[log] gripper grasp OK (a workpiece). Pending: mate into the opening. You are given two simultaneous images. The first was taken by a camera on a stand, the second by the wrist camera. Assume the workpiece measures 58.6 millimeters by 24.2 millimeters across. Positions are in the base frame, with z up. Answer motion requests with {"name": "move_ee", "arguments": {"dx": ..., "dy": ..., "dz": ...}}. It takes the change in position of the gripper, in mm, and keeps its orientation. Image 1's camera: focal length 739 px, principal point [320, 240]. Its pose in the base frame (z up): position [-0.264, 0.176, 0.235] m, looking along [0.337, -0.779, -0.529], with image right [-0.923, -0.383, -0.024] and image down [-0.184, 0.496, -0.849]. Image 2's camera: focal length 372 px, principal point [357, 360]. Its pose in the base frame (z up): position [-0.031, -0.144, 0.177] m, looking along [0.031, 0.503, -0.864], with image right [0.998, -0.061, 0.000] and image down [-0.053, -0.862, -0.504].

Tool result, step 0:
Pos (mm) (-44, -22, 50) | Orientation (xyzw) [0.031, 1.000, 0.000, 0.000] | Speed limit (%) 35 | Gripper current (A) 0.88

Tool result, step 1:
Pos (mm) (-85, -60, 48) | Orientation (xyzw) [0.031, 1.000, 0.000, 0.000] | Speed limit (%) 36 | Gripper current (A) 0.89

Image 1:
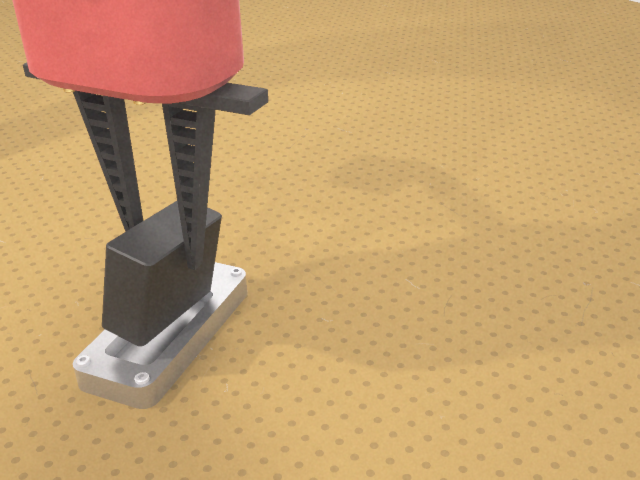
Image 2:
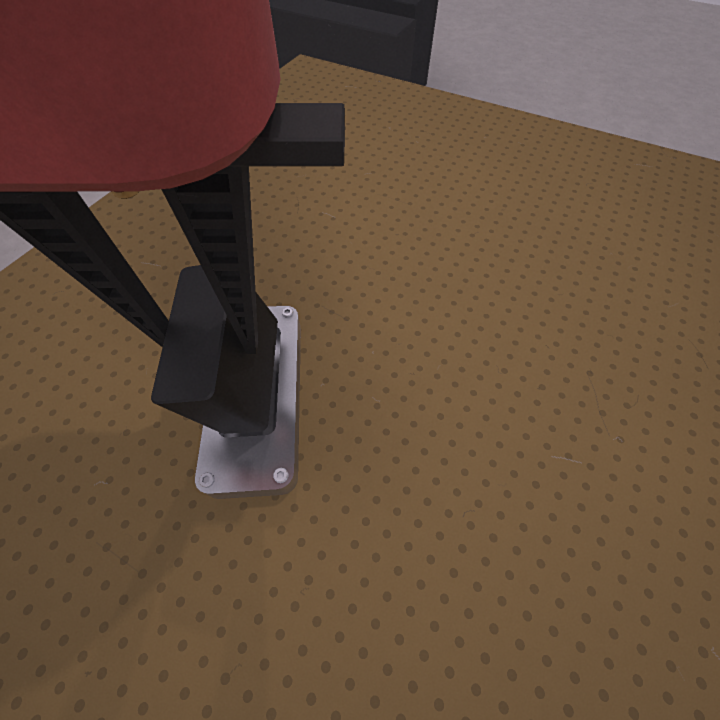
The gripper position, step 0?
(-44, -22, 50)
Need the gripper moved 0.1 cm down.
{"name": "move_ee", "arguments": {"dx": 0, "dy": 0, "dz": -1}}
